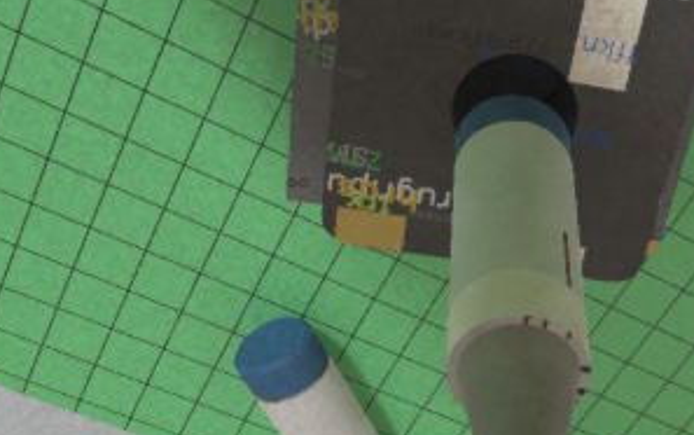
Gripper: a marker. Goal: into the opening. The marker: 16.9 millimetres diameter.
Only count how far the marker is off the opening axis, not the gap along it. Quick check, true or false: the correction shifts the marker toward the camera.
True

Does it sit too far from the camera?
Yes.

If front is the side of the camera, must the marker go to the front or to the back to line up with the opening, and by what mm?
To the front, 1.8 mm.
